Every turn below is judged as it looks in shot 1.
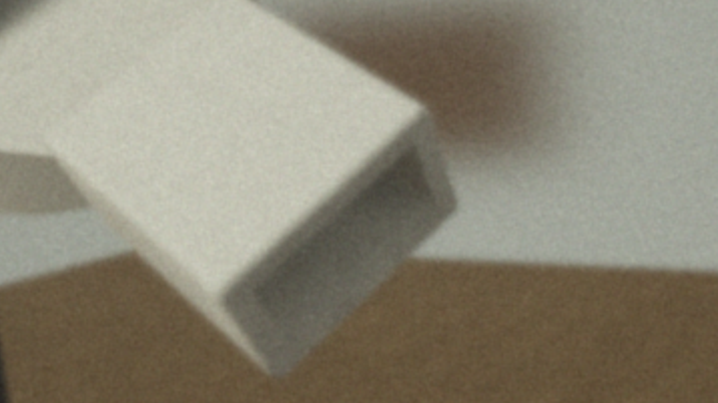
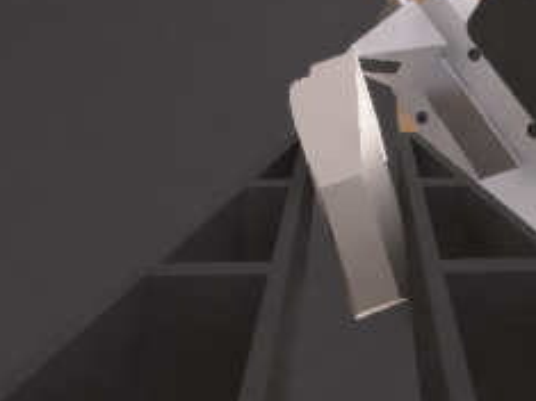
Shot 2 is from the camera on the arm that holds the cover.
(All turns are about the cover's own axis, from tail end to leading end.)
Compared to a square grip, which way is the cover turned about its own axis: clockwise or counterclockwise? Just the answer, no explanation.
Clockwise
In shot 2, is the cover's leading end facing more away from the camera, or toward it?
Away
